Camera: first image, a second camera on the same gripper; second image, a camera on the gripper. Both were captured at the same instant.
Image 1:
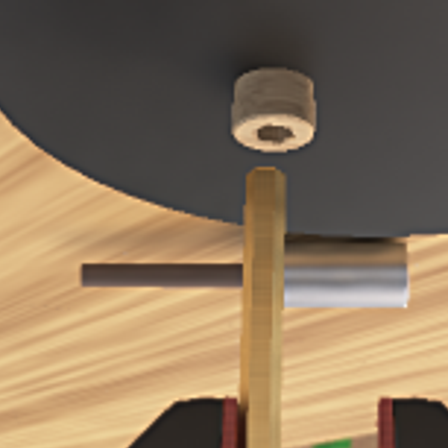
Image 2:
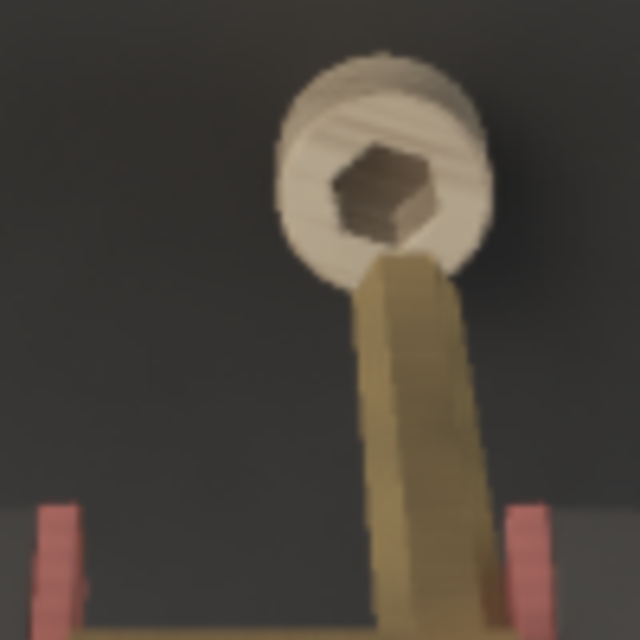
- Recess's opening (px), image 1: [273, 134]
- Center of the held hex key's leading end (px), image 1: [266, 173]
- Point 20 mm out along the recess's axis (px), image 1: [271, 276]
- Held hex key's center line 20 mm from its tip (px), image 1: [262, 320]
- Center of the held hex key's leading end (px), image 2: [404, 291]
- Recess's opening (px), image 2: [386, 198]
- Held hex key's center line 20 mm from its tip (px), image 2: [424, 464]
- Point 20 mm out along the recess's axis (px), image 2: [398, 343]
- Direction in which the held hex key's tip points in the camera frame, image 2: [0.00, -0.28, 0.96]
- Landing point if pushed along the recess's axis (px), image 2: [400, 244]
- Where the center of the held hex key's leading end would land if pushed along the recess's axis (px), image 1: [267, 126]
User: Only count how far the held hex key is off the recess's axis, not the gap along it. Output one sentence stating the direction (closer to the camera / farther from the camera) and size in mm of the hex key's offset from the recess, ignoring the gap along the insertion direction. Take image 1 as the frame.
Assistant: The hex key is 2.5 mm closer to the camera.
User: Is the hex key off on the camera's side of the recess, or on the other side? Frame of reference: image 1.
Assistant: the camera's side
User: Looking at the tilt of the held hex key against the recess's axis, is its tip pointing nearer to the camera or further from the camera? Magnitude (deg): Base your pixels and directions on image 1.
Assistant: Further, 1.3 deg
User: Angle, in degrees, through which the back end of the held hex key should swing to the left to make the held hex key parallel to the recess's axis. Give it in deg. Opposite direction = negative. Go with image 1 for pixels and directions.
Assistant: -0.5
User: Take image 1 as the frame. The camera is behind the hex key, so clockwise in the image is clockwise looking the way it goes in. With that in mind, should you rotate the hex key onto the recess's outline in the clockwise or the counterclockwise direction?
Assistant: Rotate it in the clockwise direction.
